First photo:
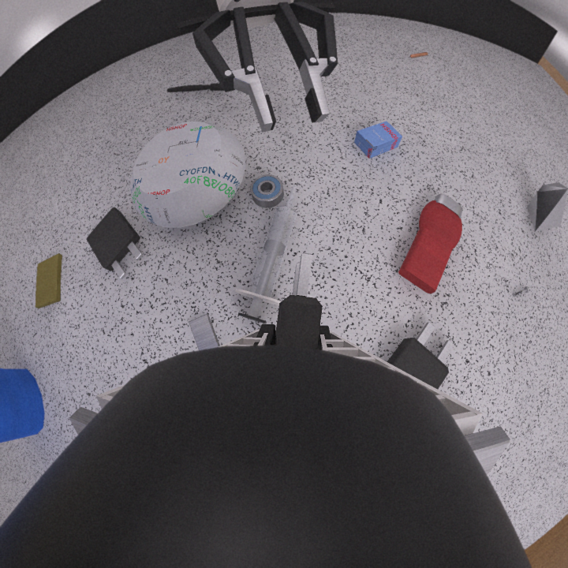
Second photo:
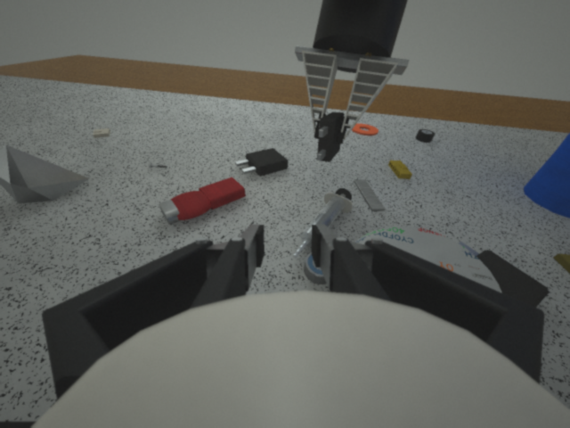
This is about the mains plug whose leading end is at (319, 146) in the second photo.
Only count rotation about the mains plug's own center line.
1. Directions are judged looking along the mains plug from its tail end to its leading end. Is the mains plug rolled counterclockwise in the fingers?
no
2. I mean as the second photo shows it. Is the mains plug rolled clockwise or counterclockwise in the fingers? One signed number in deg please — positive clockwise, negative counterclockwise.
-7
